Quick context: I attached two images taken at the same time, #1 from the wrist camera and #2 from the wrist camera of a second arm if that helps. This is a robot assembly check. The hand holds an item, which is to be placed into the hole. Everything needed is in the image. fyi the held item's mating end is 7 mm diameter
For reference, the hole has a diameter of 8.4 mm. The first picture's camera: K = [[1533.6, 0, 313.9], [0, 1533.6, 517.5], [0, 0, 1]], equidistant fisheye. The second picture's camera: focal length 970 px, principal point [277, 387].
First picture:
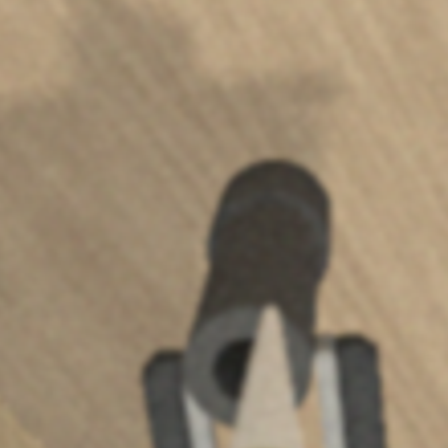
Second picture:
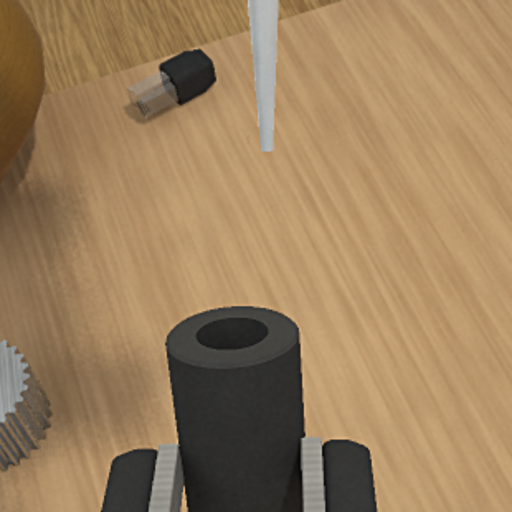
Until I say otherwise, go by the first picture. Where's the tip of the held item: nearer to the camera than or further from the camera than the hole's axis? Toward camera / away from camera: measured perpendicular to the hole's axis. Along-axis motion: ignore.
nearer

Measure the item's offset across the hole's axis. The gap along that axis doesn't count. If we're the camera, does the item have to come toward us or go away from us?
away from us

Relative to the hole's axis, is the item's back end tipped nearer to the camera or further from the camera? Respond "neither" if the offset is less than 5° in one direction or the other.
neither

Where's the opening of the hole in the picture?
[247, 370]

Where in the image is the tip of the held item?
[270, 313]

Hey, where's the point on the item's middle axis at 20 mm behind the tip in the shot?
[268, 381]

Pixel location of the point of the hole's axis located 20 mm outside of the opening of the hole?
[235, 439]

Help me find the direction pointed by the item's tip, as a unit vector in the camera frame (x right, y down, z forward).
[-0.02, -0.43, 0.90]

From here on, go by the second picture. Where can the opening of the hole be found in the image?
[232, 333]

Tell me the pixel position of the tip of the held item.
[267, 149]

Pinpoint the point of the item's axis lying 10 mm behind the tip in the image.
[264, 61]

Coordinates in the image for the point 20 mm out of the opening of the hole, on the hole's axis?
[216, 162]

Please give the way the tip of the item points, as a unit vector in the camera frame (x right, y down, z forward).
[0.02, 0.87, 0.48]

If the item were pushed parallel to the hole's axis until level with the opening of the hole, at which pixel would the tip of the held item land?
[276, 286]

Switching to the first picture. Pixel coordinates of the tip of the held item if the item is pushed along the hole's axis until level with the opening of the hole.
[278, 263]

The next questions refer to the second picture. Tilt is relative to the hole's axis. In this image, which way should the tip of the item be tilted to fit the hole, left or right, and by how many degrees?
Right, 2 degrees

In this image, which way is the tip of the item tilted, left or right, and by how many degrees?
Left, 2 degrees
